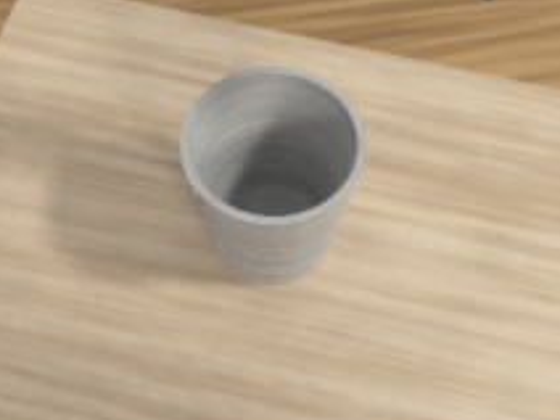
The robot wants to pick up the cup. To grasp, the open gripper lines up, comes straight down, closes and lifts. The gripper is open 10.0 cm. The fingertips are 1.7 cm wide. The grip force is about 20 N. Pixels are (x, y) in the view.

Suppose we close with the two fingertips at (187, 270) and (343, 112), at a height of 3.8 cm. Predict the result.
It's held firmly, and lifts cleanly.
